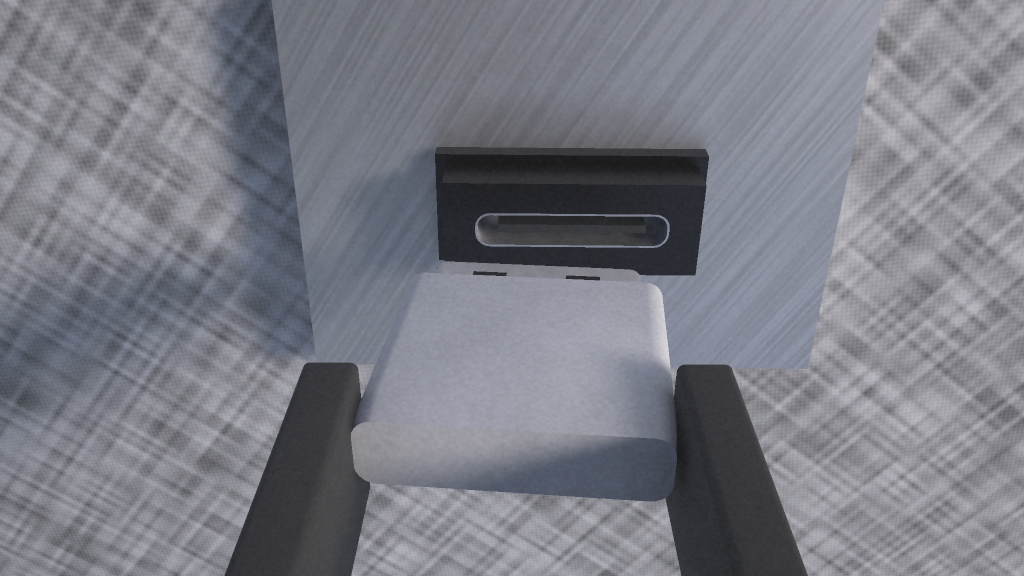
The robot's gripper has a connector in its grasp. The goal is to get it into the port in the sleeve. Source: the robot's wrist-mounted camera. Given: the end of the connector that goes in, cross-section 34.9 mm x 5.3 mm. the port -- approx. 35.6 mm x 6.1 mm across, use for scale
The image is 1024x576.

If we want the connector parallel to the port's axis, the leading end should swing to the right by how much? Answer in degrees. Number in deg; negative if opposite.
-5
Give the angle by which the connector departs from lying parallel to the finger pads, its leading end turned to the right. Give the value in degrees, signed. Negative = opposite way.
+5
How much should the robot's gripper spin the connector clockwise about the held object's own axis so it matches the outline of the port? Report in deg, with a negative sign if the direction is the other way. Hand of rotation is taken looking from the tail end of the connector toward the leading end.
0
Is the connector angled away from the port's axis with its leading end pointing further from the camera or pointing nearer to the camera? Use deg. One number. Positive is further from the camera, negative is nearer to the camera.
+1
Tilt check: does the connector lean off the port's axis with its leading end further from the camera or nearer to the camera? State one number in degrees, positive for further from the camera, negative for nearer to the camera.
+1
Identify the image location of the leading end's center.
(537, 278)
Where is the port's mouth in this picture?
(572, 230)
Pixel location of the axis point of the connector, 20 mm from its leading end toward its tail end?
(528, 341)
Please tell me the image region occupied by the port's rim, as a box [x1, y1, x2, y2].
[477, 215, 666, 245]
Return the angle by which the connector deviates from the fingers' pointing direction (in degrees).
5°
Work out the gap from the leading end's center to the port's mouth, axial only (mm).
18.2 mm
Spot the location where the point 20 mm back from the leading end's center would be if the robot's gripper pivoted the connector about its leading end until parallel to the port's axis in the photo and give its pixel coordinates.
(539, 342)
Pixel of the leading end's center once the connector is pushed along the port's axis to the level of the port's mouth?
(535, 231)
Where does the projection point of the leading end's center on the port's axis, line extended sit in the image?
(577, 277)
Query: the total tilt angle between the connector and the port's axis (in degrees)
5°
